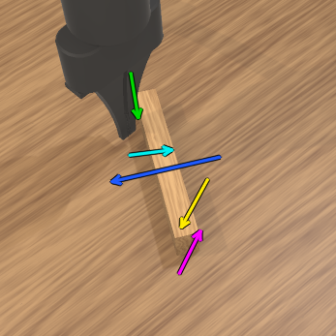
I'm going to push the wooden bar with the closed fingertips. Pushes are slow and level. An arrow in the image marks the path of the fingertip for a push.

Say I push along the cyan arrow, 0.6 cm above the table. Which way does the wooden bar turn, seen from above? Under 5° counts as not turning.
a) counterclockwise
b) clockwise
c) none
b
